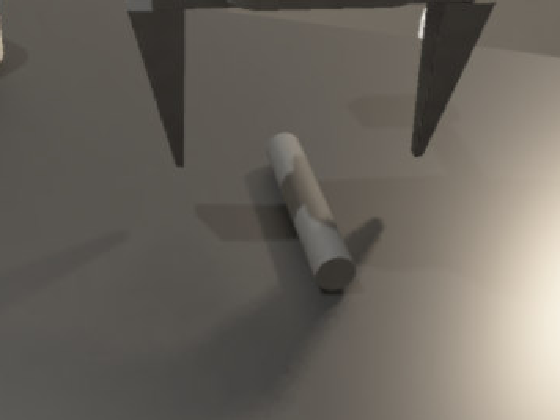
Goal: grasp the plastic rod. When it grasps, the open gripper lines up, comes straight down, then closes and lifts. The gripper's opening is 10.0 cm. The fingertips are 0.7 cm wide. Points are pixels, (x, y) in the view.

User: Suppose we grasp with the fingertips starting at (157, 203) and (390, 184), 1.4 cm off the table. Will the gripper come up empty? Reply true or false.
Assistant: true
